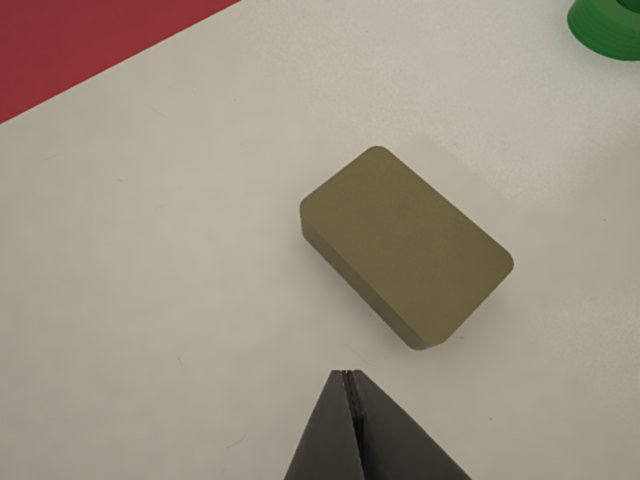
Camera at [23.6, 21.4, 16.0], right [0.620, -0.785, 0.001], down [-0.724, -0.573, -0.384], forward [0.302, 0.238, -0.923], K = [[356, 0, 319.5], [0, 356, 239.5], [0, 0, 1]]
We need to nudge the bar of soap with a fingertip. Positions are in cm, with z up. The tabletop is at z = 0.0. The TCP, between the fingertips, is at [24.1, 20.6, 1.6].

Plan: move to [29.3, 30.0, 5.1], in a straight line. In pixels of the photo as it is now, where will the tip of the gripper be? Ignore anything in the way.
[236, 113]

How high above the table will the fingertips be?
5.1 cm

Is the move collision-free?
Yes.

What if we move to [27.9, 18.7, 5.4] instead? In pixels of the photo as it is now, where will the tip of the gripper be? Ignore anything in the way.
[480, 323]

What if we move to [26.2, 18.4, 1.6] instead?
[425, 382]
